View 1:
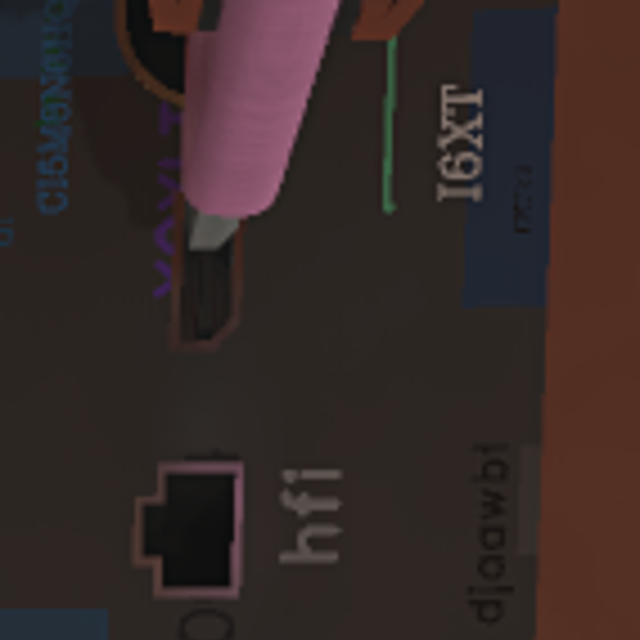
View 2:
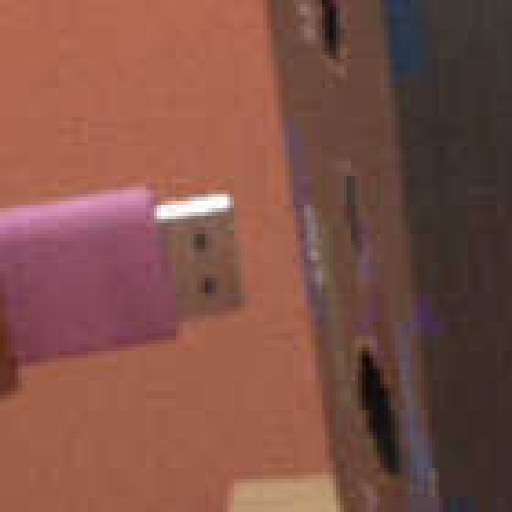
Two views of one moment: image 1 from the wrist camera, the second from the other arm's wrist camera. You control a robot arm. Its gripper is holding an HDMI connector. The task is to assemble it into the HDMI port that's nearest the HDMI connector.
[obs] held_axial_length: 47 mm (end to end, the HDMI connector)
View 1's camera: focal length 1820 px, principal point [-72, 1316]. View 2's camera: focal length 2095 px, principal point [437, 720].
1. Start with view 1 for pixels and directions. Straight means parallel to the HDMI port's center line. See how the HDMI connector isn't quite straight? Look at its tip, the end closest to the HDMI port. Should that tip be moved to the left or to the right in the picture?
Right
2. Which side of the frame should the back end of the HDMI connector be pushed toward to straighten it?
Left
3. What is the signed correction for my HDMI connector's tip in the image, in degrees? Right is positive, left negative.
6°
